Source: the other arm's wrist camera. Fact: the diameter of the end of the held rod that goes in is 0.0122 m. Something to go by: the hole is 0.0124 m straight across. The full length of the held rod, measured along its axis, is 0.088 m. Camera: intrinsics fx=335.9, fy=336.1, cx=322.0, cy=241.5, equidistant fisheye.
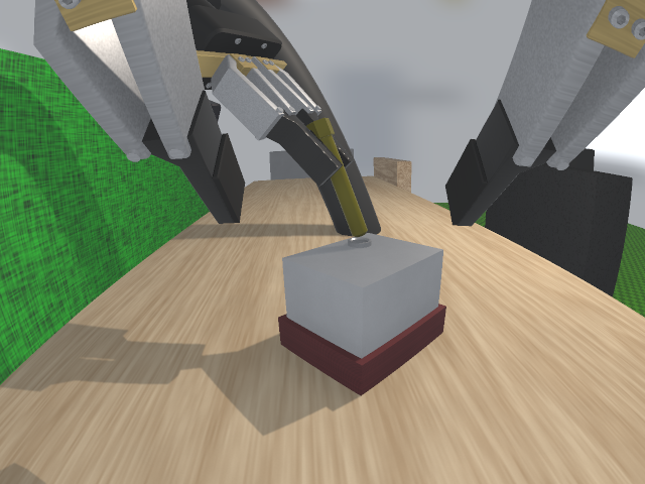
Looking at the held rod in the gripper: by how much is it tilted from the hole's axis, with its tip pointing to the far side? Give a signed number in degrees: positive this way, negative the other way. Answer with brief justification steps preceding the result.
If it were straight, the held rod would be seen about 75° from end-on
It's seen about 77° from end-on
Its top leans 77 - 75 = 2° to the far side, so its tip points to the near side
So: -2
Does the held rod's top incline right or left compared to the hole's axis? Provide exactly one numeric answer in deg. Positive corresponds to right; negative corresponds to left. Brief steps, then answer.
Tip at [360, 235]
50 mm back along its center line: [336, 170]
If it were straight, that would be at [359, 166]
The difference has a component of 23.7 px left
At about 1.42 px/mm, that's 23.7 / 1.42 = 16.7 mm
Its top leans asin(16.7 / 50) = 20° that way, so its tip points right
So: -20
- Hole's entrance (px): [359, 240]
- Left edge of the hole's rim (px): [351, 240]
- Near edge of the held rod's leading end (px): [360, 236]
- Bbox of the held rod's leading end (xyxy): [355, 232, 366, 237]
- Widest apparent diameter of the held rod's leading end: 11 px
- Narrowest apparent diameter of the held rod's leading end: 3 px
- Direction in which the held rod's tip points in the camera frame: [0.36, 0.91, 0.20]
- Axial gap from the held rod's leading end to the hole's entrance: 4.4 mm
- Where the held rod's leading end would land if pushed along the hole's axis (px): [360, 240]
